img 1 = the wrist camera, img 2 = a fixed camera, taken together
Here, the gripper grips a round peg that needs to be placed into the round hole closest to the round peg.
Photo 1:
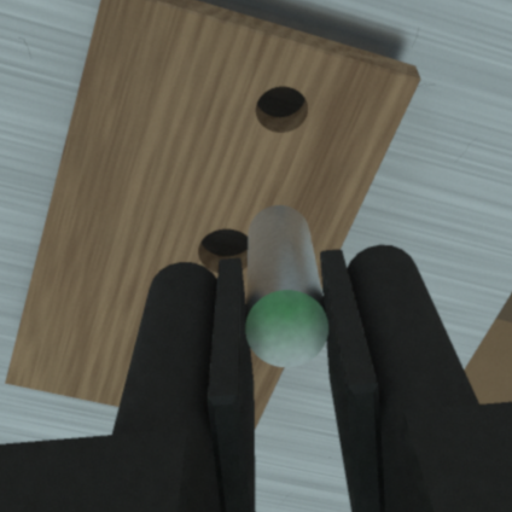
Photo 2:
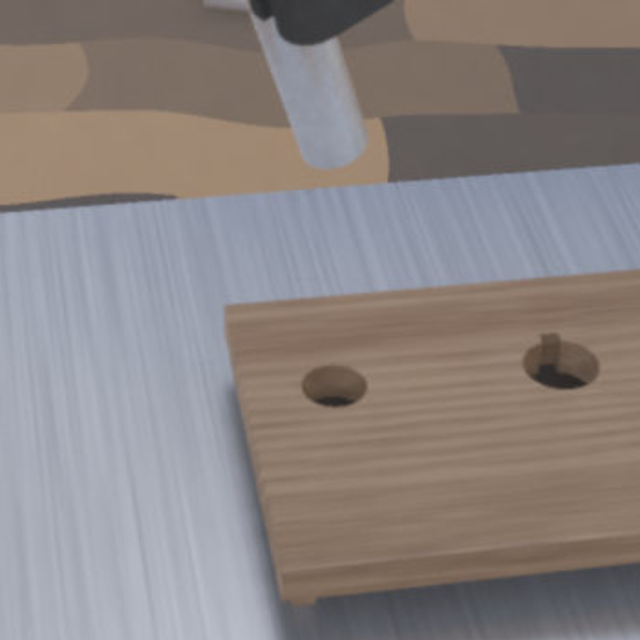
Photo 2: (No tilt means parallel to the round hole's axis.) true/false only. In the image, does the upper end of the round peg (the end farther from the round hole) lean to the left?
true
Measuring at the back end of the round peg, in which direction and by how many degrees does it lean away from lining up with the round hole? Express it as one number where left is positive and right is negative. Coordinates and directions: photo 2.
+16°
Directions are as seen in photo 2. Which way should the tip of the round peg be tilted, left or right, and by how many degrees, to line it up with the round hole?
Left, 16 degrees
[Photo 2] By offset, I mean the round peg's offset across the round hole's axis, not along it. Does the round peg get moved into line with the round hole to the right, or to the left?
right
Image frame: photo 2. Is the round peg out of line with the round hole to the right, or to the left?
left
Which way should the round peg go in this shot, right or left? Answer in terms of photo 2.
It should go right.
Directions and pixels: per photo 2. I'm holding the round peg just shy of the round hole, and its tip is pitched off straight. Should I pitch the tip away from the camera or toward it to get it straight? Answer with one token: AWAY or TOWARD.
TOWARD
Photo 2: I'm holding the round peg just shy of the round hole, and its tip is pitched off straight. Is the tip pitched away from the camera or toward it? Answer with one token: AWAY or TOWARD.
AWAY
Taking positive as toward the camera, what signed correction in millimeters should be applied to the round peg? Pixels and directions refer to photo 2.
-3.2 mm
